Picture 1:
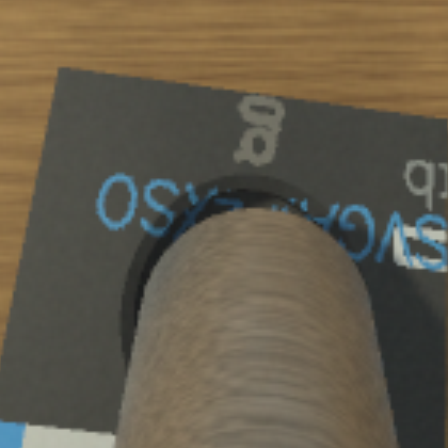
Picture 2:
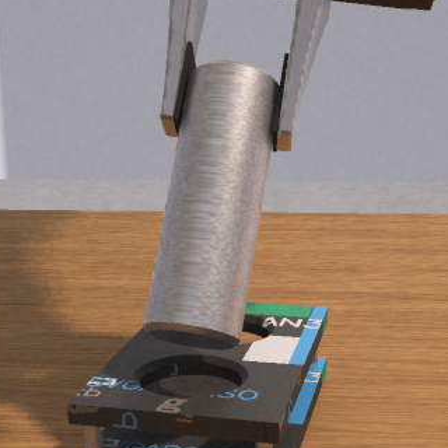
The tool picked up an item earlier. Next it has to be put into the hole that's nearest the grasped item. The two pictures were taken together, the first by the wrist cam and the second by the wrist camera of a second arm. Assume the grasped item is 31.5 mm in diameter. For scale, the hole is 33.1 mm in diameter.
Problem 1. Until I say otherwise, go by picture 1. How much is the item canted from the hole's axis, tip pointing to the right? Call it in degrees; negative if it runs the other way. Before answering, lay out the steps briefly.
Tip at [255, 315]
20 mm back along its center line: [255, 421]
If it were straight, that would be at [276, 321]
The difference has a component of 18.0 px to the left
At about 8.39 px/mm, that's 18.0 / 8.39 = 2.1 mm
Its tail end leans asin(2.1 / 20) = 6° that way, so its tip points to the right
Answer: 6
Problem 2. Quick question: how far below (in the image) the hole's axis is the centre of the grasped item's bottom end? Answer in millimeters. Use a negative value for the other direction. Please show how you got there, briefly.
Tip at [255, 315], hole at [246, 312]
Gap along the axis ≈ 11.8 mm
Pushed straight in, it lands at [246, 312]
Its miss has a component of 0.0 px toward the bottom of the picture
Scale that way ≈ 7.95 px/mm
Offset = 0.0 / 7.95 = 0.0 mm
Answer: 0.0
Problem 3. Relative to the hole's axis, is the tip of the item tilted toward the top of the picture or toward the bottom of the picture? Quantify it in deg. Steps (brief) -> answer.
Tip at [255, 315]
20 mm back along its center line: [255, 421]
If it were straight, that would be at [276, 321]
The difference has a component of 101.3 px toward the bottom of the picture
At about 10.18 px/mm, that's 101.3 / 10.18 = 10.0 mm
Its tail end leans asin(10.0 / 20) = 30° that way, so its tip points toward the top of the picture
Answer: up, 30 degrees
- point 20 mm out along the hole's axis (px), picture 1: [264, 317]
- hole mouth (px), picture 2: [190, 374]
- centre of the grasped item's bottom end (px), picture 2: [190, 340]
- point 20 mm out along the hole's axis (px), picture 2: [189, 315]
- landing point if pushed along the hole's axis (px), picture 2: [191, 374]
